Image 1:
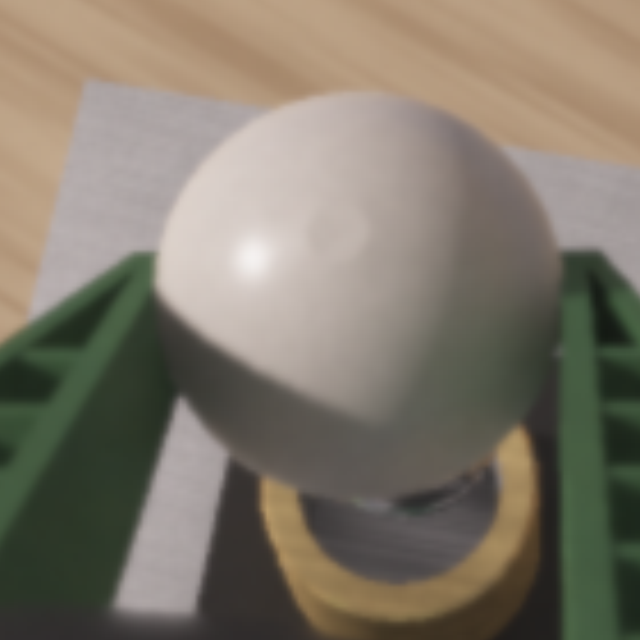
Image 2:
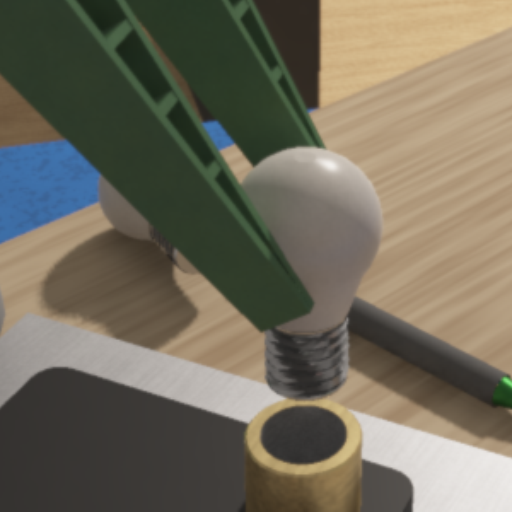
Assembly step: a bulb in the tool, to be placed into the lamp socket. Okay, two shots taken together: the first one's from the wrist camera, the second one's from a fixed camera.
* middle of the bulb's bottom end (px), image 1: (405, 422)
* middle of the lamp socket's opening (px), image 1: (399, 484)
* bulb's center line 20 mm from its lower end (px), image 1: (376, 340)
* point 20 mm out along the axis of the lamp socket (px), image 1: (382, 405)
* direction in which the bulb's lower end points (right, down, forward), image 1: [0.06, 0.31, 0.95]
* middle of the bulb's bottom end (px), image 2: (306, 377)
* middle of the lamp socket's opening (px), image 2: (303, 434)
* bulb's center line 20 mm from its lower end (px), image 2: (306, 275)
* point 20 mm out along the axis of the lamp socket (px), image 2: (304, 340)
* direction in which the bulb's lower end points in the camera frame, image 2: [-0.04, 0.91, 0.41]
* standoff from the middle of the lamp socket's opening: 13.3 mm
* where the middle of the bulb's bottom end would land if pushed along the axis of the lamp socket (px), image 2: (306, 439)
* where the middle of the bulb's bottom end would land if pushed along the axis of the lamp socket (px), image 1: (415, 473)
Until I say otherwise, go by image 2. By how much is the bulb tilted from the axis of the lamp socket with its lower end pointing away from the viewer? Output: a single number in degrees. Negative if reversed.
-2
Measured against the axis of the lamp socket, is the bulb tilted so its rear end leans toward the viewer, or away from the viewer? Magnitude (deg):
2 degrees away
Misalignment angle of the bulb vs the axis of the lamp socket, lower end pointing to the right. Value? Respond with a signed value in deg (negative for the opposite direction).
1
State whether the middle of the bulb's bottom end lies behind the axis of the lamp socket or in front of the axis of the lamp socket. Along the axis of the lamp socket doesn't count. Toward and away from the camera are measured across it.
in front
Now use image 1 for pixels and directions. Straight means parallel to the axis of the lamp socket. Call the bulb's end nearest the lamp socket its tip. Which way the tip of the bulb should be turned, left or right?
It should be turned to the left.
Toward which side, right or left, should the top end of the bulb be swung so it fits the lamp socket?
right
